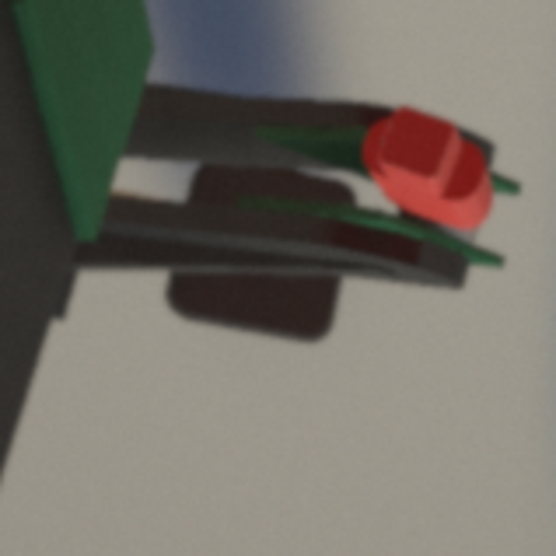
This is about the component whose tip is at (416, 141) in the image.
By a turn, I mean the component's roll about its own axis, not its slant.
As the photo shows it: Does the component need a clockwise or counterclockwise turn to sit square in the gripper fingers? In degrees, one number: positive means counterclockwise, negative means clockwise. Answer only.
8

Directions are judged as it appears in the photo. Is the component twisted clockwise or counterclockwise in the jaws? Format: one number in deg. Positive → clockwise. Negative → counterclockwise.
8

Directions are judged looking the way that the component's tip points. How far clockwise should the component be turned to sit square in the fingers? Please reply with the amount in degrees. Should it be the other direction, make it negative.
8
